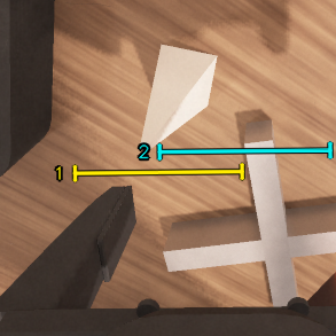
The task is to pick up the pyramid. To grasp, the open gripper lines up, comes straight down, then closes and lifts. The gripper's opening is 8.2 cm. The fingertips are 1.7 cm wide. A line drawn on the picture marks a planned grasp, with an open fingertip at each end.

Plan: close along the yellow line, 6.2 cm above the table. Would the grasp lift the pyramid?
No.
